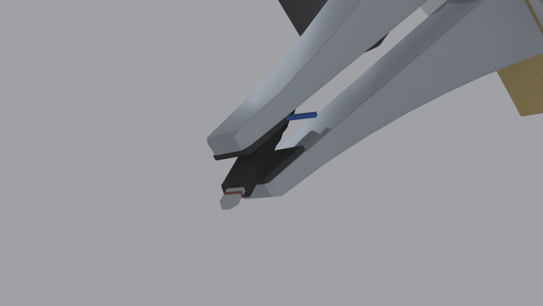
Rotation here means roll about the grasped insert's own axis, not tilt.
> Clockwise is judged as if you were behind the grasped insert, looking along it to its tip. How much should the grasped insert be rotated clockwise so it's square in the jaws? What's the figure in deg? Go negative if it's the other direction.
18.8

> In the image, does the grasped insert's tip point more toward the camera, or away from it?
toward

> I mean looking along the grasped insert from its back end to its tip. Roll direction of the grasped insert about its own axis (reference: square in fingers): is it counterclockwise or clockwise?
counterclockwise

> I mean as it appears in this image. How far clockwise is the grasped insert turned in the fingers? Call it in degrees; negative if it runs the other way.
18.8
